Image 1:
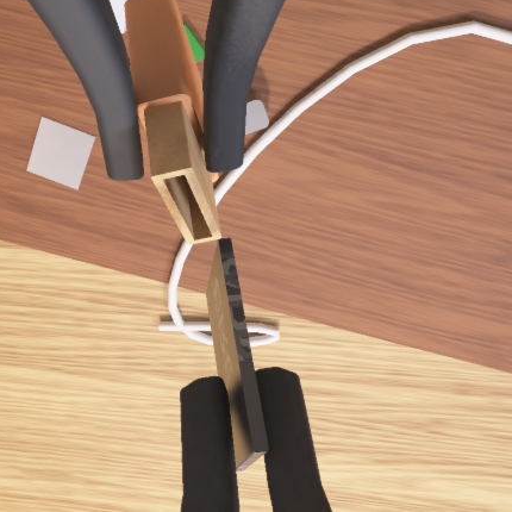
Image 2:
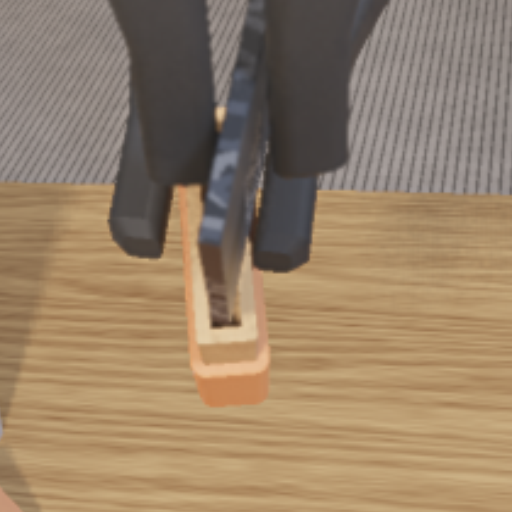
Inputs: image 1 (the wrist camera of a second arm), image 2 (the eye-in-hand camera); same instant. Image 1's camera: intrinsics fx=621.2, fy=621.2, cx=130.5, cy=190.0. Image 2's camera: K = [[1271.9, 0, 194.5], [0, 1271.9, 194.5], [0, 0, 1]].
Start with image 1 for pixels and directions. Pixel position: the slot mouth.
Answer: [190, 210]
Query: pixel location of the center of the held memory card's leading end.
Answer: [216, 267]
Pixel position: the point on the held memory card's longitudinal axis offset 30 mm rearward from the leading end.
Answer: [246, 448]
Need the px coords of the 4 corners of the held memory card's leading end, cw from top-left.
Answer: [217, 238], [230, 237], [216, 291], [205, 292]
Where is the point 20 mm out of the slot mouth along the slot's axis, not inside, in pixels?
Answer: [205, 316]
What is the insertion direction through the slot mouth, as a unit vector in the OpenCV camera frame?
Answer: [-0.08, -0.86, 0.50]
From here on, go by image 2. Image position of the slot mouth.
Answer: [217, 222]
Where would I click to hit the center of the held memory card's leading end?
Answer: [242, 217]
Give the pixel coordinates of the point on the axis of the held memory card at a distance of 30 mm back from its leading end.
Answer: [236, 119]
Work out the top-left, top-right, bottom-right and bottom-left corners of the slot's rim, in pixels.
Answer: [194, 122], [225, 120], [242, 327], [209, 329]
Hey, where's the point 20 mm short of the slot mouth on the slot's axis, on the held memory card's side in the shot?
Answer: [211, 167]
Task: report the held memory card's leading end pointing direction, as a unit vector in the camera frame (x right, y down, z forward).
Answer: [0.05, 0.30, 0.95]
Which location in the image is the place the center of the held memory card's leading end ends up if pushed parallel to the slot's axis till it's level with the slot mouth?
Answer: [243, 243]
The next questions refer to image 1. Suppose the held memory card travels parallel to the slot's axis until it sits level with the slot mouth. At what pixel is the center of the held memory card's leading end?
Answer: [208, 214]
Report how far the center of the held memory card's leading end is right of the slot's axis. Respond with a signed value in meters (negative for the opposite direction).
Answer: 0.0032
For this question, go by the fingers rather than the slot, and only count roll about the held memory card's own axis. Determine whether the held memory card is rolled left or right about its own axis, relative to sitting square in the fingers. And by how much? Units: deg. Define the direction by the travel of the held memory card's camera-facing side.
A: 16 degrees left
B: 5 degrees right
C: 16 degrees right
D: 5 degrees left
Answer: C
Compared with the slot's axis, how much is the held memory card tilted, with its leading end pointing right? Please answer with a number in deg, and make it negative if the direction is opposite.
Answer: 0
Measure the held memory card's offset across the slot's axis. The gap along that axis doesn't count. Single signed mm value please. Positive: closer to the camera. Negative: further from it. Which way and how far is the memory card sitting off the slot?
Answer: -2.5
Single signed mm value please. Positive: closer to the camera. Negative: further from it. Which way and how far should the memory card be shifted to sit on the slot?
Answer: 2.5
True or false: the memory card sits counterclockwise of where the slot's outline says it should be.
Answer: False.
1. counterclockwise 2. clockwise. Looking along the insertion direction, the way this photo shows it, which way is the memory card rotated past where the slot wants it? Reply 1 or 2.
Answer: 2
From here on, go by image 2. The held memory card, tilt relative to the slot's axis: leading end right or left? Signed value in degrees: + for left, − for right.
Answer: 0
